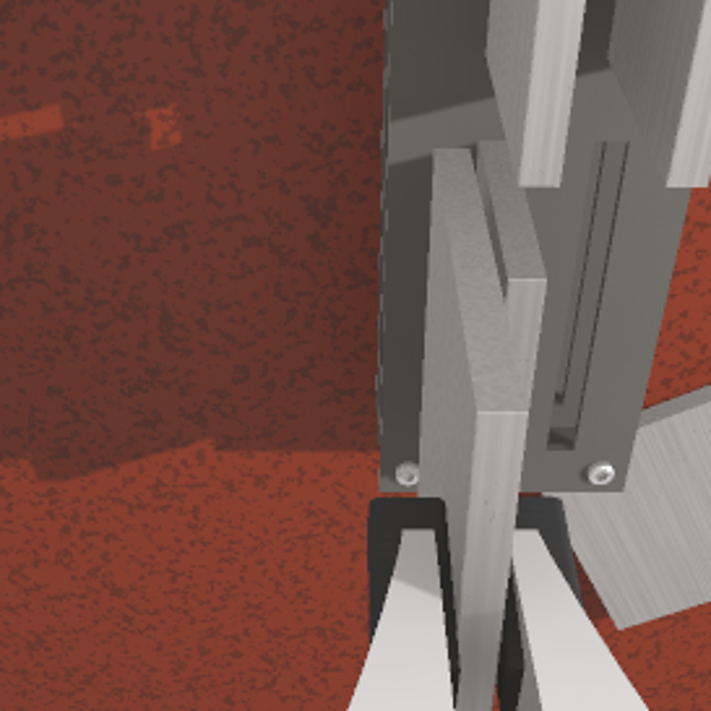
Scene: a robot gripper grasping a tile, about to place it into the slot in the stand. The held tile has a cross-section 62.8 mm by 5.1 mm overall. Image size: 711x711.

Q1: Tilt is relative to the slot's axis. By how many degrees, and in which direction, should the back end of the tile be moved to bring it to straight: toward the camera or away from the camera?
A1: 3.5°, away from the camera
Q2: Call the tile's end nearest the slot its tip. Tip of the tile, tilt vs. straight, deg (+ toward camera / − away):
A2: -3.5°
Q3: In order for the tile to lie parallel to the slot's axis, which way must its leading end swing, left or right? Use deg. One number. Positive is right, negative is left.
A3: 0.9
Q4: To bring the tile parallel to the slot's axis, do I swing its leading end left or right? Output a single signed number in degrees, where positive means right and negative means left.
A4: 0.9
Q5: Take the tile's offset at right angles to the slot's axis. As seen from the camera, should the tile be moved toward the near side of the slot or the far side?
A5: far
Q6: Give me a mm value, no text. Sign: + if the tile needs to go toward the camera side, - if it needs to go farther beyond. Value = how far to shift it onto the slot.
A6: -11.5
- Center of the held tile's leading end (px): (440, 336)
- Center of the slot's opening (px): (583, 313)
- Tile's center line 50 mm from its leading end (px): (467, 545)
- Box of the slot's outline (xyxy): [545, 141, 629, 451]
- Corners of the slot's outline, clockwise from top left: (594, 141), (629, 141), (574, 451), (545, 451)
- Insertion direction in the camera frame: [-0.02, -0.67, 0.74]
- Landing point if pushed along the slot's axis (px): (435, 288)
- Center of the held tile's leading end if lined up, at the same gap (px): (597, 361)
